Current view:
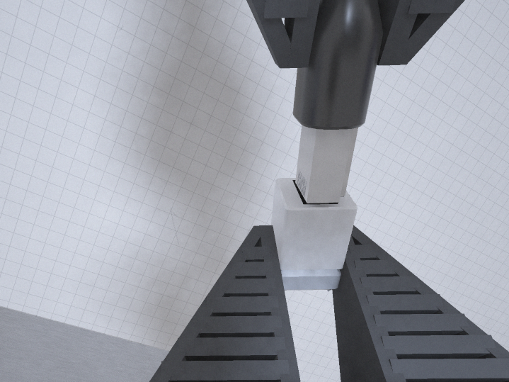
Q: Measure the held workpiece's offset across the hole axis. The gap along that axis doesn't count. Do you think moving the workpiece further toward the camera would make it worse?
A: Yes
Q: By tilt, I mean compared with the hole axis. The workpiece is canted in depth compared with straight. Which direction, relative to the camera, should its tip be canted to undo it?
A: Away from the camera
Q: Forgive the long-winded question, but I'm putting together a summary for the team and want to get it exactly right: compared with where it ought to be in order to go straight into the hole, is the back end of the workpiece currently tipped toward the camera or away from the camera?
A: Away
